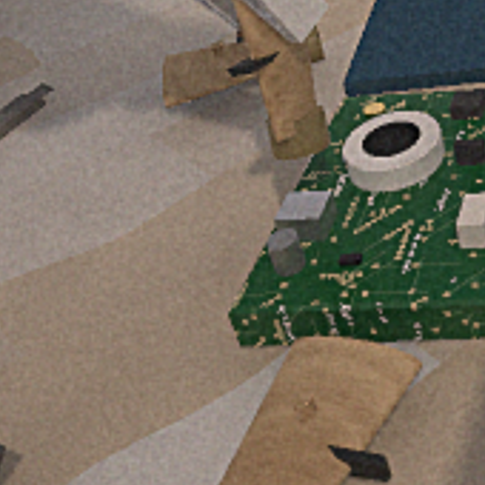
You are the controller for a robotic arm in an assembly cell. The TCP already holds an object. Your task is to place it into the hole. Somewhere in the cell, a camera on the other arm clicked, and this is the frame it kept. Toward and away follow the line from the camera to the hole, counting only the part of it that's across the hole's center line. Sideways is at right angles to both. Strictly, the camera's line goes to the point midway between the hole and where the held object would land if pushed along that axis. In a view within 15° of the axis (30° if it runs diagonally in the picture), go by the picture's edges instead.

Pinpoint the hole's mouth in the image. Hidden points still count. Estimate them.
(391, 138)

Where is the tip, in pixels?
(302, 150)

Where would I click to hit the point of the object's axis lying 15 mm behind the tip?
(289, 89)

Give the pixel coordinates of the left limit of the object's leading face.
(275, 157)

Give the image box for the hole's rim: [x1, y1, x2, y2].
[362, 121, 420, 157]

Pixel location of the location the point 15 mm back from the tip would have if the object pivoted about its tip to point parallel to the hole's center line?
(286, 97)

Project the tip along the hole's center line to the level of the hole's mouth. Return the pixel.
(315, 189)

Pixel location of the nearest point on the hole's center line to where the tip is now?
(381, 100)

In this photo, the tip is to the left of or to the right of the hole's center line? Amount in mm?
20.5 mm left

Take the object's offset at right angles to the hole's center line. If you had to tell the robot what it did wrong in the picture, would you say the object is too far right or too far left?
I'd say it's too far left.

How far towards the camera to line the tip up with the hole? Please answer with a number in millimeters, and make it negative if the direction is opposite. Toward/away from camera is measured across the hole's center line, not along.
-10.6

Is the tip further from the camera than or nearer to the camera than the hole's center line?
nearer

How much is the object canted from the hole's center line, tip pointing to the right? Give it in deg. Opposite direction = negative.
-3.7

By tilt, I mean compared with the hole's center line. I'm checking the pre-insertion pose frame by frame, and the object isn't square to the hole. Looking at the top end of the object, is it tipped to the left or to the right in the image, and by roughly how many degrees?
To the right, about 3.7°

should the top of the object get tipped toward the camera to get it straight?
yes

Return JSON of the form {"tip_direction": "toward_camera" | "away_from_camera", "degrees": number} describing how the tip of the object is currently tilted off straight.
{"tip_direction": "toward_camera", "degrees": 18.5}
